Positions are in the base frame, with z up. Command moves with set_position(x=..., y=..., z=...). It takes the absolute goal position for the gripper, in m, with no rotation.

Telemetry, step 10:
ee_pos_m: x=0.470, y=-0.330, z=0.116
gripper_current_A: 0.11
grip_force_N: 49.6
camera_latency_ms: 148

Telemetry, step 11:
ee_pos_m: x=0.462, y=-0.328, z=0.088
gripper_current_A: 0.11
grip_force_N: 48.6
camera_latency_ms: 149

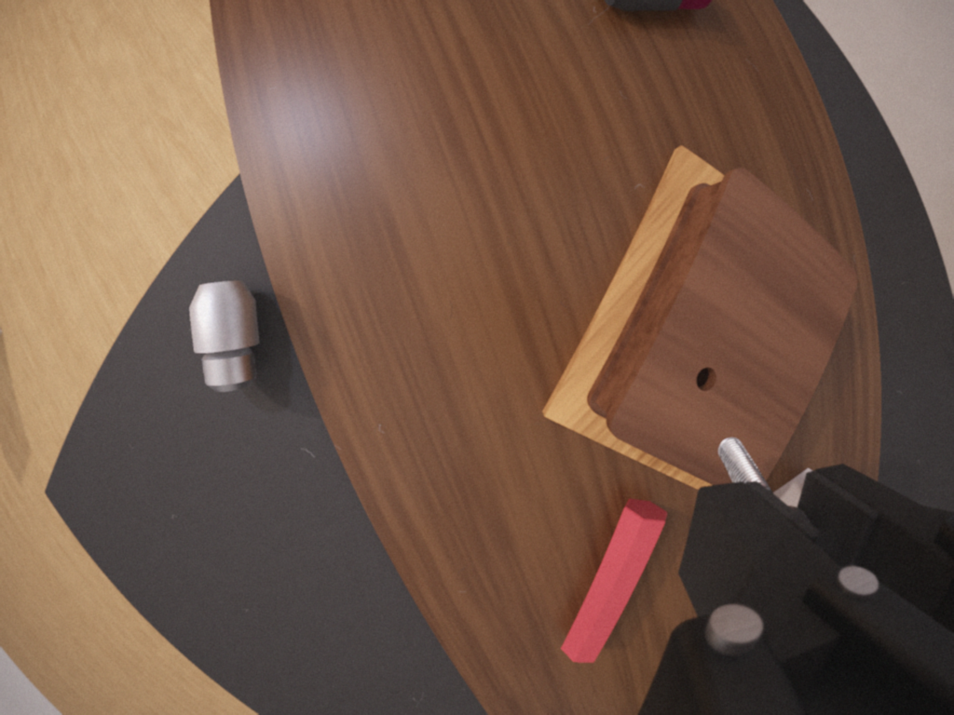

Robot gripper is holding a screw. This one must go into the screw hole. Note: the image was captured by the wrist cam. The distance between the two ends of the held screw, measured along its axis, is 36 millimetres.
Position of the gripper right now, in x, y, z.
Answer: x=0.462, y=-0.328, z=0.088
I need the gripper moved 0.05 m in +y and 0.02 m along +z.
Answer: set_position(x=0.462, y=-0.278, z=0.108)
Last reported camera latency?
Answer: 149 ms
